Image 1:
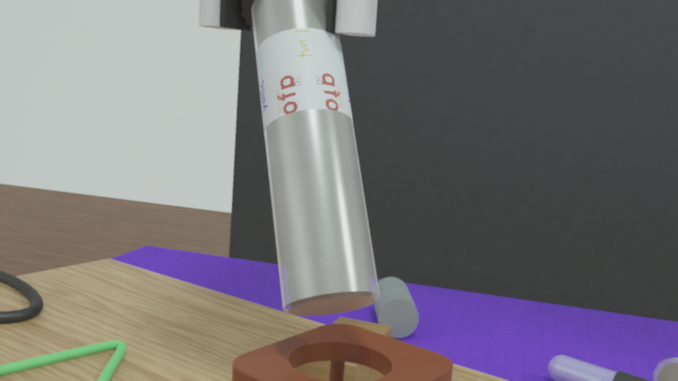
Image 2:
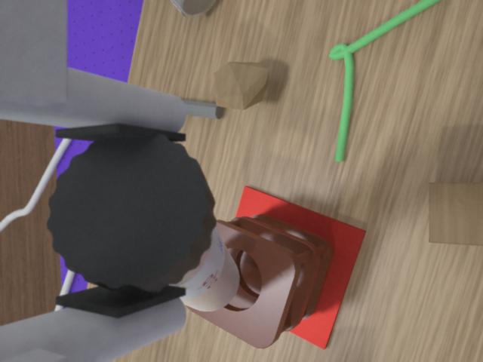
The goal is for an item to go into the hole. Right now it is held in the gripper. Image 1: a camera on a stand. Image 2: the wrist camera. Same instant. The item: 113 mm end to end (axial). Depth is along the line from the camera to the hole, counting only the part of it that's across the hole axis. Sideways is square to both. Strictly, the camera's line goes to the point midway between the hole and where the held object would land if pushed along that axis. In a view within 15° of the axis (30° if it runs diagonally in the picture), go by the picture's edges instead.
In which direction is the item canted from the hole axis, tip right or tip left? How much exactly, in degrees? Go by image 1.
Right, 12 degrees
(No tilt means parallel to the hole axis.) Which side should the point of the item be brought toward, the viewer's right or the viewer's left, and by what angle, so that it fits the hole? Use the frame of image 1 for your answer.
The viewer's left, 12°
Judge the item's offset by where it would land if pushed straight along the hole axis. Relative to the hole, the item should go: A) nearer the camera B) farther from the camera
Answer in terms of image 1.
B
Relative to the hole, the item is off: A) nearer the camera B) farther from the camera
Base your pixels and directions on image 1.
A
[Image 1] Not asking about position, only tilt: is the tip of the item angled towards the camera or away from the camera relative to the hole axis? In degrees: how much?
Towards, 28 degrees
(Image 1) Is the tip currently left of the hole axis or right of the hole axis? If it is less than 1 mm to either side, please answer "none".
Left
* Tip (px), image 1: (332, 306)
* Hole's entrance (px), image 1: (340, 361)
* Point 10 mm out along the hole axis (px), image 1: (343, 328)
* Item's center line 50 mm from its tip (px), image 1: (311, 146)
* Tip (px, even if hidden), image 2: (208, 279)
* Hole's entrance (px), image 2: (233, 279)
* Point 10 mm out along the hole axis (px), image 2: (222, 283)
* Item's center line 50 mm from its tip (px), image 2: (186, 259)
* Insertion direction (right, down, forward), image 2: [0.49, 0.00, 0.87]
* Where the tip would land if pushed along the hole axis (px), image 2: (228, 273)
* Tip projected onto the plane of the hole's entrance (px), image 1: (327, 362)
